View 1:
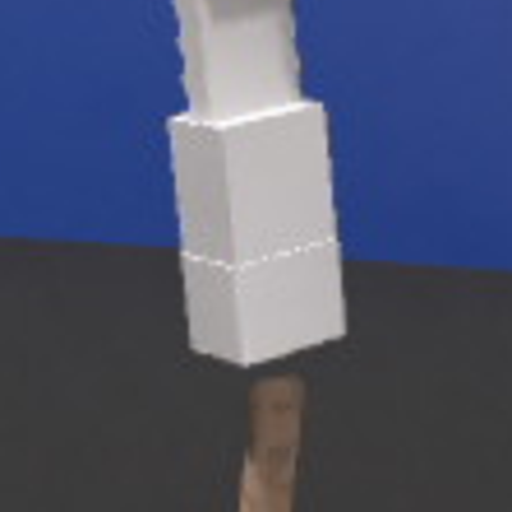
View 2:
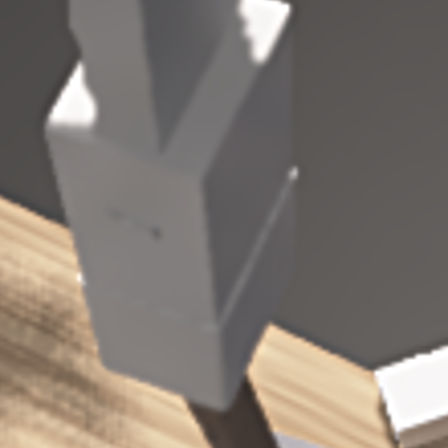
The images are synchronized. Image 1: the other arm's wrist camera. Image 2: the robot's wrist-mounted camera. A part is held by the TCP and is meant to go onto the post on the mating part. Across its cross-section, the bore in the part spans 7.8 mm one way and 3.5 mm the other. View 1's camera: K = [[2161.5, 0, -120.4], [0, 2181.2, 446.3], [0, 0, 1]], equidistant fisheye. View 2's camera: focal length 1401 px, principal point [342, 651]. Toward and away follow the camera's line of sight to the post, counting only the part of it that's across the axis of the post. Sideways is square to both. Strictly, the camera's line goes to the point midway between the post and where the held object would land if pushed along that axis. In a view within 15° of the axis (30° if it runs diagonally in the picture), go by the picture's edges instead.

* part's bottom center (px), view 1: [268, 342]
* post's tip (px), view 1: [278, 380]
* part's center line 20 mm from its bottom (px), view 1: [252, 179]
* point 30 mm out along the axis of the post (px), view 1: [299, 137]
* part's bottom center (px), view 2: [200, 314]
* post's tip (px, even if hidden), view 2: [205, 363]
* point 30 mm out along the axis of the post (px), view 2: [102, 155]
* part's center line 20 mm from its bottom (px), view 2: [180, 152]
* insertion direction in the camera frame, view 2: [0.13, 0.26, 0.96]
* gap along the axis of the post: 5 mm
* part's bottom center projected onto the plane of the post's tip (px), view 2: [213, 343]
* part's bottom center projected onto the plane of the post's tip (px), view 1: [265, 382]
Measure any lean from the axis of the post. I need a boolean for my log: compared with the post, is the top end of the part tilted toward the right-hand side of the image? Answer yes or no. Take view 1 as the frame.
no
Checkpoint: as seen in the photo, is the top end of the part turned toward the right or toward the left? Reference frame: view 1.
left
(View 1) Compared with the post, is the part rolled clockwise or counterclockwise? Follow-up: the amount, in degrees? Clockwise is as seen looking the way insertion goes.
1° counterclockwise
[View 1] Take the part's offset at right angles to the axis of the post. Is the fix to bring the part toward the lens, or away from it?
Away from the lens, 1 mm.
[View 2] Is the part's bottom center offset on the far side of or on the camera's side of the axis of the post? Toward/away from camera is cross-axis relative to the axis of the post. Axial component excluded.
far side
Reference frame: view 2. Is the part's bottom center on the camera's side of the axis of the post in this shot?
no
